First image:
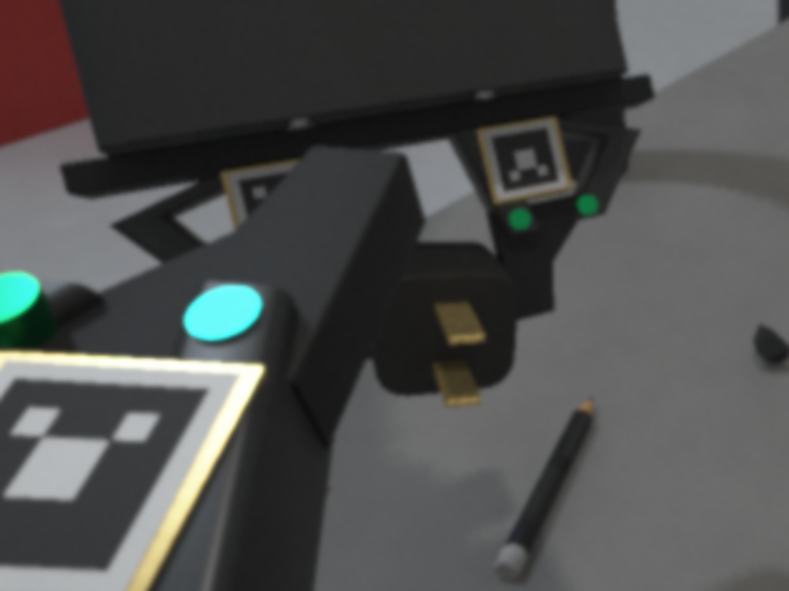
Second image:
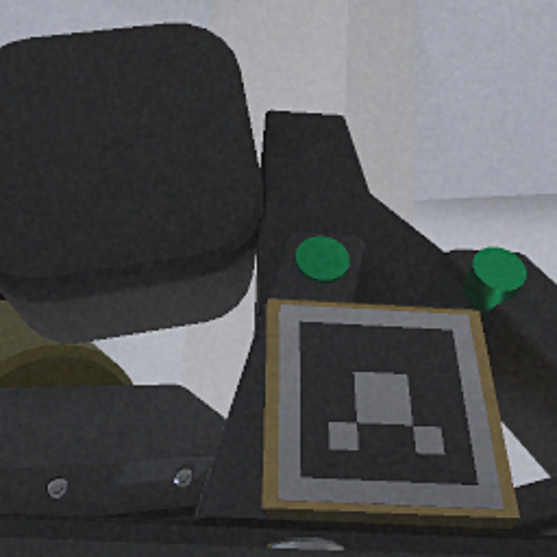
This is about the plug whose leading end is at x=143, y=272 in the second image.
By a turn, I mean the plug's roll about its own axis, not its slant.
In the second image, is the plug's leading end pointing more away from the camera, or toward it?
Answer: away

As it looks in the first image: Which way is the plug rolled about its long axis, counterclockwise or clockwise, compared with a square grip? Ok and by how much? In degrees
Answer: clockwise, 13°
